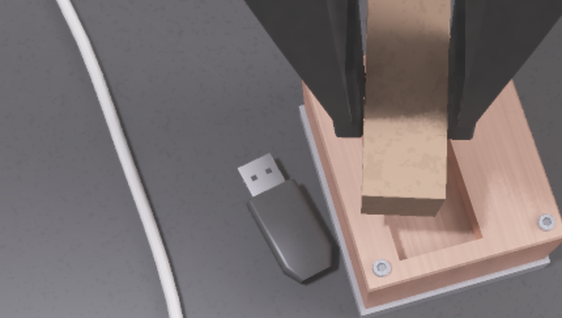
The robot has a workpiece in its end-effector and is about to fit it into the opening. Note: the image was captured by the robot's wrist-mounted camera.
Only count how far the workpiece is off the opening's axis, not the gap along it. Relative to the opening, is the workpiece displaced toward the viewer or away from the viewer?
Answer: Away from the viewer

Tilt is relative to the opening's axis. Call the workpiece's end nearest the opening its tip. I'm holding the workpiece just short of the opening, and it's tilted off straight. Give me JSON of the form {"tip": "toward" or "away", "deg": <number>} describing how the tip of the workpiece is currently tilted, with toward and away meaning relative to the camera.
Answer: {"tip": "away", "deg": 8}

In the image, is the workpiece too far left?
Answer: Yes

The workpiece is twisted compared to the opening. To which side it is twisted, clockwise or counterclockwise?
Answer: Clockwise

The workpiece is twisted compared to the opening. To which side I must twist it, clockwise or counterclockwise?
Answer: Counterclockwise
